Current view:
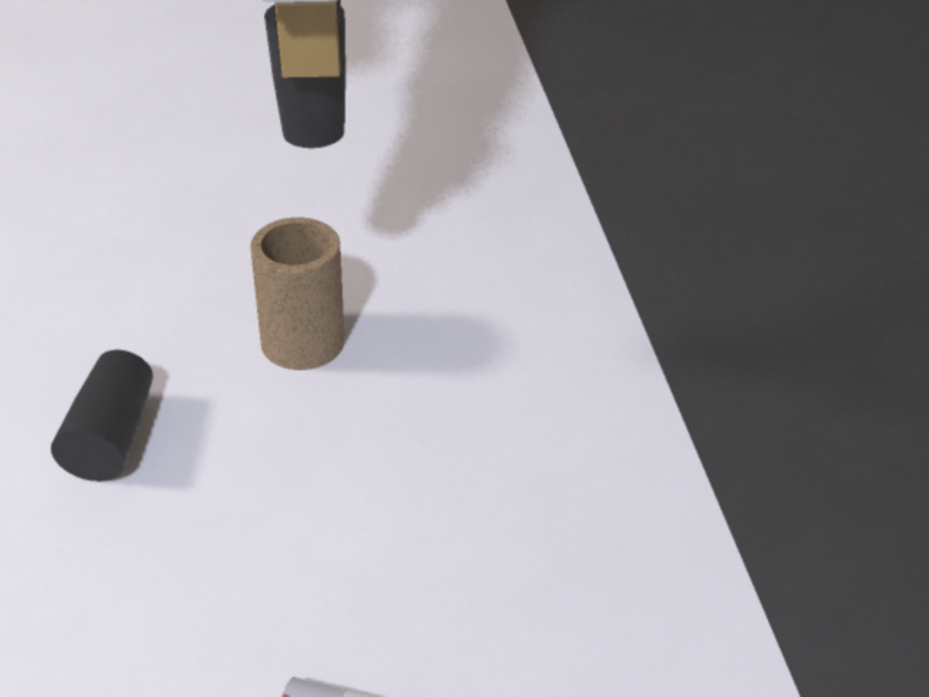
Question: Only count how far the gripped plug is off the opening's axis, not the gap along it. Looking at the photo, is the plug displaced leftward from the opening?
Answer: No

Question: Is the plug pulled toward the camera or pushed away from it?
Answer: pulled

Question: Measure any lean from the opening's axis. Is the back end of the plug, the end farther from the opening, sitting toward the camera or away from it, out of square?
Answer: Away from it

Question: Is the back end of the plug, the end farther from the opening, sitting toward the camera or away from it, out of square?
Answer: Away from it

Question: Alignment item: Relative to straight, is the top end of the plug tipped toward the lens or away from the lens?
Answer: The top end is tipped 3° away from the lens.
